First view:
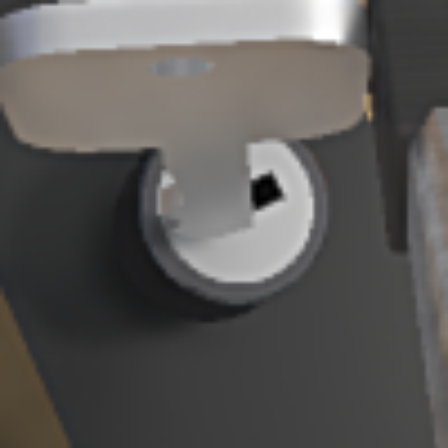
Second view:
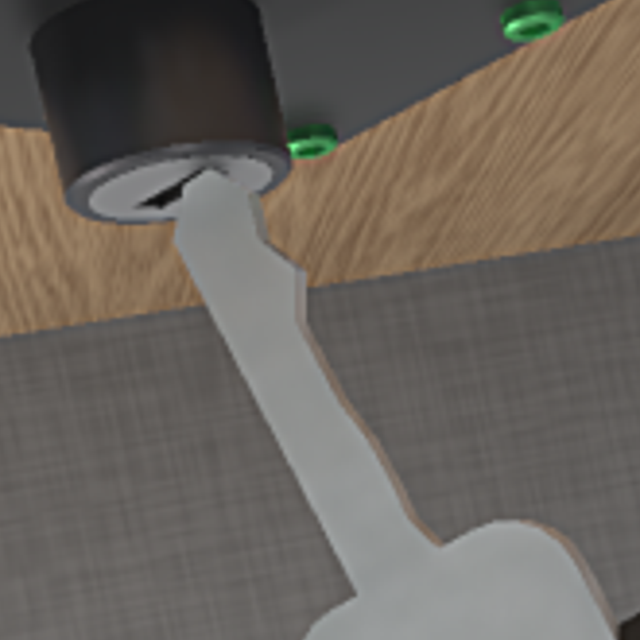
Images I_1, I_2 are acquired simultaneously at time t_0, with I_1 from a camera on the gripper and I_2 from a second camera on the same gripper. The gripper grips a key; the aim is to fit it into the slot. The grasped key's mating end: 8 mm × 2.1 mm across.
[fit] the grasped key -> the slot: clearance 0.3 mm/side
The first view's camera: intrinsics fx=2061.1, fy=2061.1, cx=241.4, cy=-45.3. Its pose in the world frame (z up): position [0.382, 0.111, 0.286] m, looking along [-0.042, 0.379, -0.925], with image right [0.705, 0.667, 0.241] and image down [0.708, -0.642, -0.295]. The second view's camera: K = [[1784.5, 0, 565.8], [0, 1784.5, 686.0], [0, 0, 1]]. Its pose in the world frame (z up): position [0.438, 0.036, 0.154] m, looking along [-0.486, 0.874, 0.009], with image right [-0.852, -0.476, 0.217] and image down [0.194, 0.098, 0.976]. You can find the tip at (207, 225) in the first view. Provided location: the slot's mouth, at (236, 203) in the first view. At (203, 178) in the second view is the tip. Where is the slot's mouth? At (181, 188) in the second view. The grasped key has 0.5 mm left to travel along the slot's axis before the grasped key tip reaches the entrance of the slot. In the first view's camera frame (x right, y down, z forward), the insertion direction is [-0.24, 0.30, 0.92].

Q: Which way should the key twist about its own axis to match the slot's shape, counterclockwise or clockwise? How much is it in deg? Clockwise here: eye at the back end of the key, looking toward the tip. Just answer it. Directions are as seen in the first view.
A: 23° counterclockwise
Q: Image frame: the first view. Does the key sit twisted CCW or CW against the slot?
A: It sits twisted 23° CW.
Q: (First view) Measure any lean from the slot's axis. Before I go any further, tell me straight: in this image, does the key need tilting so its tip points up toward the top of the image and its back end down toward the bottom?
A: Yes
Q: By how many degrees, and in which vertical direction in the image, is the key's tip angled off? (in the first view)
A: 2° down
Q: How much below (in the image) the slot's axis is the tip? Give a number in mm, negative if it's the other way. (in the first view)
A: 2
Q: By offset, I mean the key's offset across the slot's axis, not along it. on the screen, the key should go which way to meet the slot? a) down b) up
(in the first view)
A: b
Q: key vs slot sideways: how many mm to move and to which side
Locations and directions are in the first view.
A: 3 mm, right
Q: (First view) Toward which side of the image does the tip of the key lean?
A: Right
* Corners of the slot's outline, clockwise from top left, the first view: (186, 208), (272, 170), (285, 198), (199, 237)
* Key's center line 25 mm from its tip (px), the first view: (195, 153)
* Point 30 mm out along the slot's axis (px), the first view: (332, 129)
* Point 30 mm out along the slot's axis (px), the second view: (267, 572)
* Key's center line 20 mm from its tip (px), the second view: (326, 415)
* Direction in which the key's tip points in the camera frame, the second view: [-0.46, -0.89, 0.02]
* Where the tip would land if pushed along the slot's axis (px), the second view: (201, 172)
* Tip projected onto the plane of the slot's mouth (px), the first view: (205, 226)
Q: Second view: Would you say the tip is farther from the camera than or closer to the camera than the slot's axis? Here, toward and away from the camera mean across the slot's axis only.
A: Closer
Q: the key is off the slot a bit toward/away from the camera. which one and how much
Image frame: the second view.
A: toward, 3 mm
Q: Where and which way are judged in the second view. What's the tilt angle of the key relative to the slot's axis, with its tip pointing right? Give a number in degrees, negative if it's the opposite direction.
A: -15
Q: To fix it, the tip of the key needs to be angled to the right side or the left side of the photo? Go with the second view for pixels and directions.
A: It needs to be angled to the right side.
